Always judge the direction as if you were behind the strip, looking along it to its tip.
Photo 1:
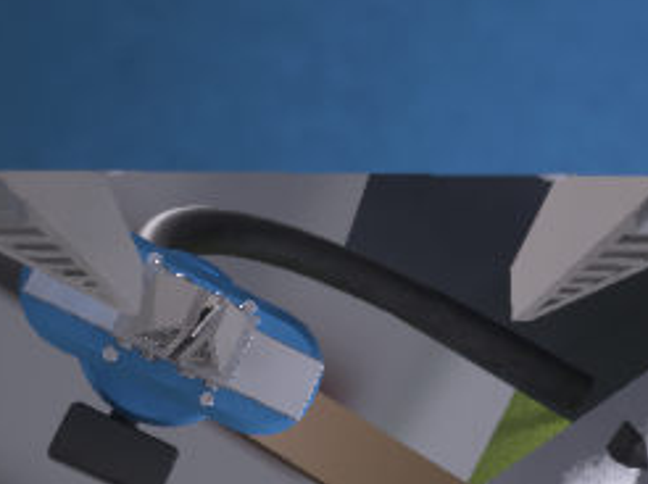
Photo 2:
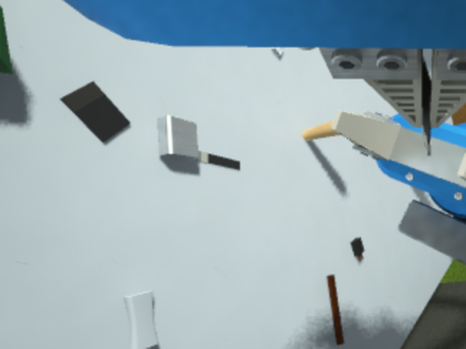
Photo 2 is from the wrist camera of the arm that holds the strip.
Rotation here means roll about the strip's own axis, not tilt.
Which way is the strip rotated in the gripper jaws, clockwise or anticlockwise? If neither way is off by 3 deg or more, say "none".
Anticlockwise
